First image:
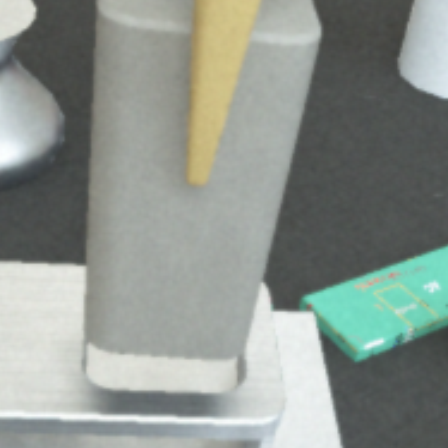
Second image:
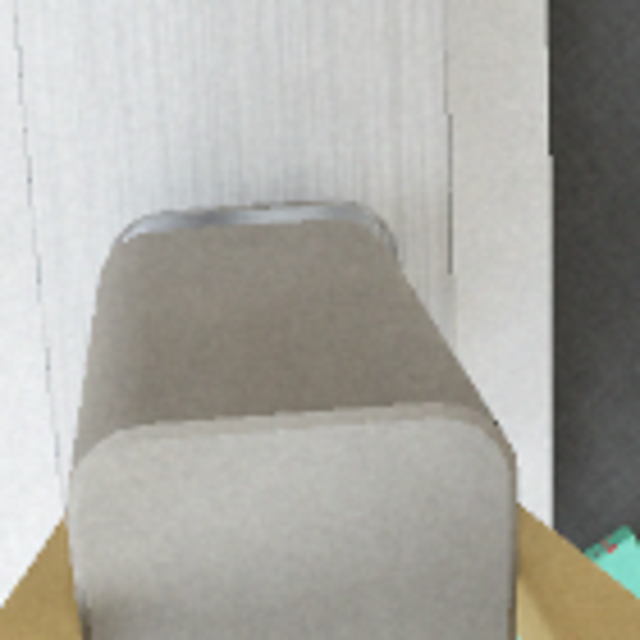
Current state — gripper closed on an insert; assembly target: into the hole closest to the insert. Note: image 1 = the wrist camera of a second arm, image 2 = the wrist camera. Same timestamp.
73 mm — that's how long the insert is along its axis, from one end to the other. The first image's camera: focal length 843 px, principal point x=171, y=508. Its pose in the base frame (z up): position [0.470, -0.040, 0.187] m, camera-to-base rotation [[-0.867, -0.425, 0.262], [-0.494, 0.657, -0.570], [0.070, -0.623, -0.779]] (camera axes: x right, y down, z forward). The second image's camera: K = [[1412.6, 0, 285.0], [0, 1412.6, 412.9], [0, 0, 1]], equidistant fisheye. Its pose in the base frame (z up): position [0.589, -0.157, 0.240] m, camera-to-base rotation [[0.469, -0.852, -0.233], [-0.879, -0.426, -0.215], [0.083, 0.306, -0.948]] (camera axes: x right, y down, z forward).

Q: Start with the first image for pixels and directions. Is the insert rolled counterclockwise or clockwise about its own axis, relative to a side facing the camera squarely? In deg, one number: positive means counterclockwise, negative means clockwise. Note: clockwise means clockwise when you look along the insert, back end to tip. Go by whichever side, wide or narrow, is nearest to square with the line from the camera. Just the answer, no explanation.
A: 6
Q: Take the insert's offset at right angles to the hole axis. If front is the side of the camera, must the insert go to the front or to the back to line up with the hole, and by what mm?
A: To the back, 1.7 mm.
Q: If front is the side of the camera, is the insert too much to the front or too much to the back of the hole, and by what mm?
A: Too much to the front, 1.7 mm.
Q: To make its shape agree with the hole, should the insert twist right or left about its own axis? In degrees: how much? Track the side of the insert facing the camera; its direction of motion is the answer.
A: 0°
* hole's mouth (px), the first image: x=164, y=335
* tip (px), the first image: x=164, y=307
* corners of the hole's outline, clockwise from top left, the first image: x=90, y=285, x=234, y=291, x=245, y=391, x=84, y=385
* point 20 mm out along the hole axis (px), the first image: x=169, y=270
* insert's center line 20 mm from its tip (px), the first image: x=173, y=237
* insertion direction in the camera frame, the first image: [-0.07, 0.62, 0.78]
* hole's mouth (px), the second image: x=257, y=347
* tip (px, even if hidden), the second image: x=250, y=363
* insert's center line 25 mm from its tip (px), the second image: x=263, y=430
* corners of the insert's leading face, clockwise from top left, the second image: x=101, y=241, x=382, y=221, x=389, y=478, x=126, y=499
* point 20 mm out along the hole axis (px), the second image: x=267, y=388
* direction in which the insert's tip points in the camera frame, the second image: [-0.09, -0.35, 0.93]
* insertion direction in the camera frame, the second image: [-0.08, -0.31, 0.95]
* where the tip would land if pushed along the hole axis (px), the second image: x=246, y=344
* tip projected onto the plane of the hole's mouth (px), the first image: x=161, y=339
